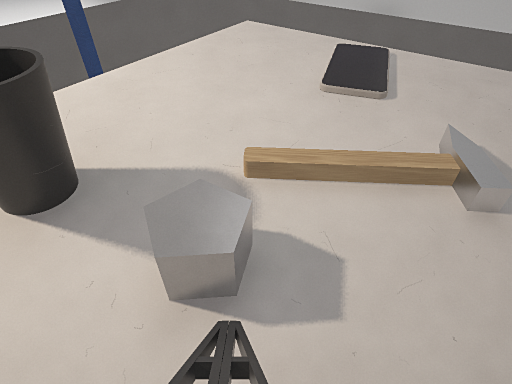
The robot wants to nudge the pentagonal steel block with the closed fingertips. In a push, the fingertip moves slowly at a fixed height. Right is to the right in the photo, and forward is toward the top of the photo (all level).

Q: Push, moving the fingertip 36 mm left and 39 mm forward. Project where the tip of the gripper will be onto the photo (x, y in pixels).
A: (158, 245)

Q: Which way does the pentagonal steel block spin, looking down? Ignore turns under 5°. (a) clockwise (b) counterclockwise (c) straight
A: a
